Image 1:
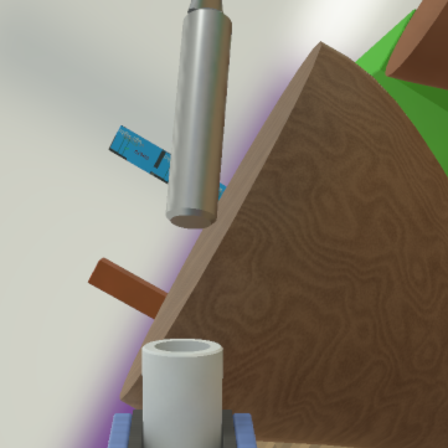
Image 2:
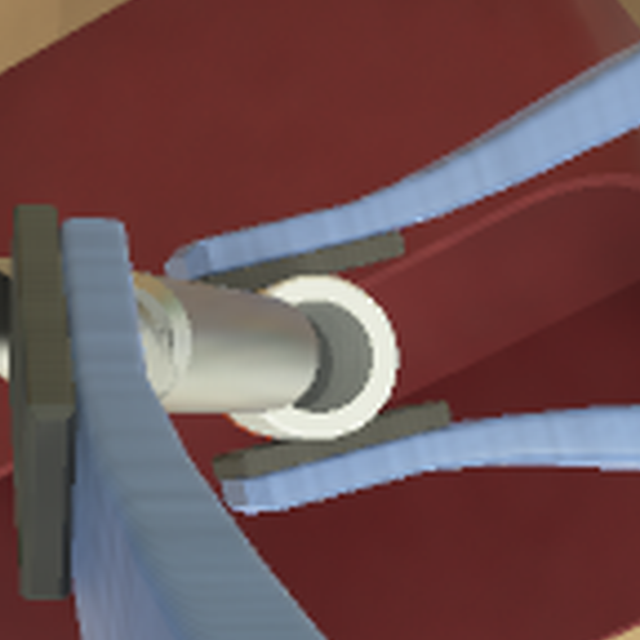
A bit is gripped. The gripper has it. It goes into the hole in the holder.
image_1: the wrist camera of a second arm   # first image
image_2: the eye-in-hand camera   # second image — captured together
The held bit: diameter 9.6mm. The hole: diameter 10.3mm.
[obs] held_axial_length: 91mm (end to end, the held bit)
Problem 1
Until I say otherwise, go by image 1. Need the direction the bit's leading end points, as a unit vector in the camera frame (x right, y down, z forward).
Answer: [-0.08, 0.99, -0.13]
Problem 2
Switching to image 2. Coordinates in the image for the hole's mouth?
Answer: [317, 356]
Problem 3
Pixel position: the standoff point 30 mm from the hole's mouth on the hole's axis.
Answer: [376, 346]
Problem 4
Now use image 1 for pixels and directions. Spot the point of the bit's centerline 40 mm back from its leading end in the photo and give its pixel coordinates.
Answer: [207, 24]
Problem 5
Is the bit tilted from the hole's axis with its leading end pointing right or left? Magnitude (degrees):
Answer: Left, 5 deg
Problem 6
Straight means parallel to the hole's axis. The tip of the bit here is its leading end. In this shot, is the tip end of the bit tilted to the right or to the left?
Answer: It's tilted to the left.
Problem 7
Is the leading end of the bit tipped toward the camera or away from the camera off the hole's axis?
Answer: Toward
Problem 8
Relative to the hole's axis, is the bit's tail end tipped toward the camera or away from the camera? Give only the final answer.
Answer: Away
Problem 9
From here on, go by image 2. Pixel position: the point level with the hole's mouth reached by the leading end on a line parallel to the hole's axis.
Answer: [231, 360]
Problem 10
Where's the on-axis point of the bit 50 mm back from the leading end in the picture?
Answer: [77, 337]
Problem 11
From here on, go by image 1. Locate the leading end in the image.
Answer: [190, 222]
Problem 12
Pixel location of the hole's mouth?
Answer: [182, 346]
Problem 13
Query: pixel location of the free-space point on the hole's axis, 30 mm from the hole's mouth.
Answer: [182, 176]
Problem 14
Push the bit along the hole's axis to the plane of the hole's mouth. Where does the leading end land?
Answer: [190, 337]
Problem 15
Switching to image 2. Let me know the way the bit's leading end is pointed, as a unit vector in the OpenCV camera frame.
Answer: [0.35, 0.16, 0.92]
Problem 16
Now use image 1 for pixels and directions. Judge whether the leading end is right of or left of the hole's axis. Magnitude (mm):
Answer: Right, 1.5 mm
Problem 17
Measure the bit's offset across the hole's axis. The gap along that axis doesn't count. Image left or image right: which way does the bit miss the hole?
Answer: Image right
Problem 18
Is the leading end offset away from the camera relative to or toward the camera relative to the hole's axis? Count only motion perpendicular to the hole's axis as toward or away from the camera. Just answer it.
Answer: Away
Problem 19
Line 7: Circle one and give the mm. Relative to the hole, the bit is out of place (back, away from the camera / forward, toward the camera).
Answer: Back, away from the camera, 7.8 mm
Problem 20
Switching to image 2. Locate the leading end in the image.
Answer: [264, 353]
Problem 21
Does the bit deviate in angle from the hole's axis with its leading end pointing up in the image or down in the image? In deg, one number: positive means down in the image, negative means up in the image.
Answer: 0
